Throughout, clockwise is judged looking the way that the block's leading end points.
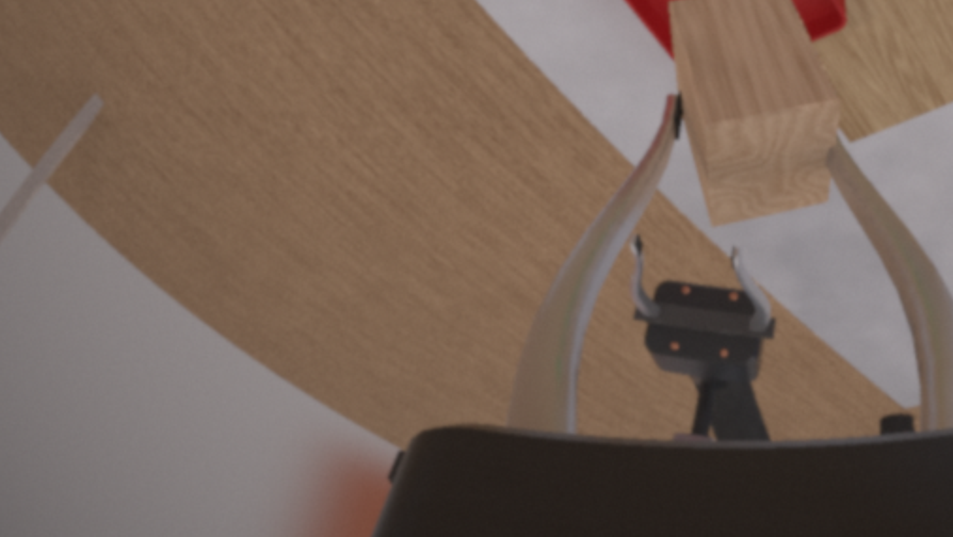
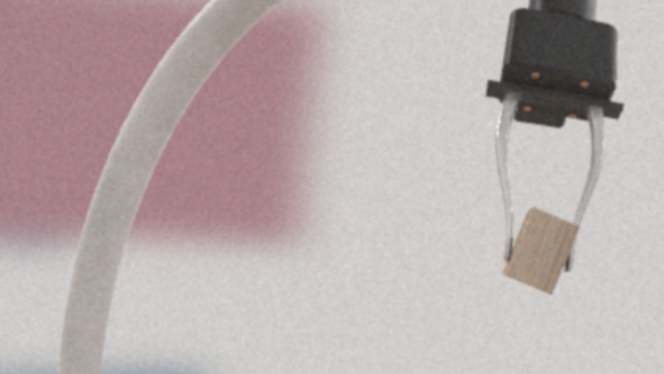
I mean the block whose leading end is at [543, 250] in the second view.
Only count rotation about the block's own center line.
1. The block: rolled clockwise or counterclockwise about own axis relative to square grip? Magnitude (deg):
14.1 degrees counterclockwise

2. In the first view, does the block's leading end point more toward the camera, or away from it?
Away
